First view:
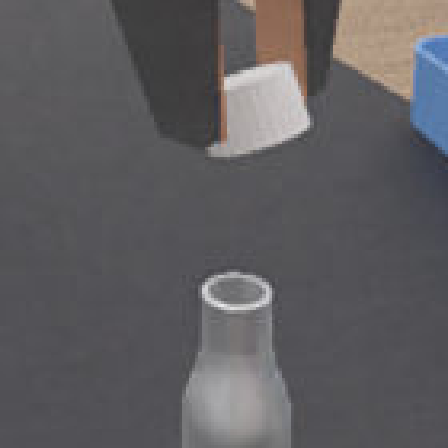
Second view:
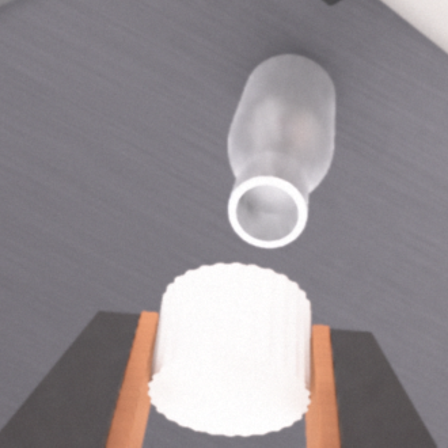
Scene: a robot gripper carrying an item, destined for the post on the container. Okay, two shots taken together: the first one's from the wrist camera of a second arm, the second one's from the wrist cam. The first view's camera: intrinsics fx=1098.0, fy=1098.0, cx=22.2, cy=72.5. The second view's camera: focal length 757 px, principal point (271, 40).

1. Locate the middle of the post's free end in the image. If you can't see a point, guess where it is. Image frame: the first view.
(236, 290)

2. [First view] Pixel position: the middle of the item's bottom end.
(260, 138)

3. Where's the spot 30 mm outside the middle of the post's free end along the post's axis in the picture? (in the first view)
(236, 159)

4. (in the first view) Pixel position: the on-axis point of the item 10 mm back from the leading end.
(243, 91)

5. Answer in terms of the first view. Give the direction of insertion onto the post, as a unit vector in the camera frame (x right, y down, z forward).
[0.06, 0.95, 0.32]

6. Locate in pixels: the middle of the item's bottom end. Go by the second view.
(236, 308)

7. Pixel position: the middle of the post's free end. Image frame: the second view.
(267, 213)

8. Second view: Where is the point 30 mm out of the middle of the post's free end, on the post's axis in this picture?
(247, 315)

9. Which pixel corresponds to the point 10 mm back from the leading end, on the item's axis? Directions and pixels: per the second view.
(230, 378)

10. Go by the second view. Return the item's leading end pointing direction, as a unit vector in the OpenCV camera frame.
[0.04, -0.62, 0.79]

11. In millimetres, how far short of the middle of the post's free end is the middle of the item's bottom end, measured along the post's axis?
35.6 mm

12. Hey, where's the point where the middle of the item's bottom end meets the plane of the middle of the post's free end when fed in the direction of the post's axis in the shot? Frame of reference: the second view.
(263, 187)

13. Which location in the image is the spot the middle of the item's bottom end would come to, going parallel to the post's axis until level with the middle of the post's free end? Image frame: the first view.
(258, 297)

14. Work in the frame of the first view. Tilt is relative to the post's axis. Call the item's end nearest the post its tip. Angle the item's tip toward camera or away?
away

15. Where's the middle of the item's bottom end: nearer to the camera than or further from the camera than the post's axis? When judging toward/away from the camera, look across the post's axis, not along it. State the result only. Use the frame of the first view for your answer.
nearer

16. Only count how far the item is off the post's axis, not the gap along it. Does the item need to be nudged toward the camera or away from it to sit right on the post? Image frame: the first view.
Away from it

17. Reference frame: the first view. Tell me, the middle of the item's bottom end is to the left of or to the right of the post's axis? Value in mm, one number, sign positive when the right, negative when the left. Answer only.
4.6

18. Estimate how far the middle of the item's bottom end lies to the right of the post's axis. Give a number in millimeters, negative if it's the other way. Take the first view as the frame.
4.6

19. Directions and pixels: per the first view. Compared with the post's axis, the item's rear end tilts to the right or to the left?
left

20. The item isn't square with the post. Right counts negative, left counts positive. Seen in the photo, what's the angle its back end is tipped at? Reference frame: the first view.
19°
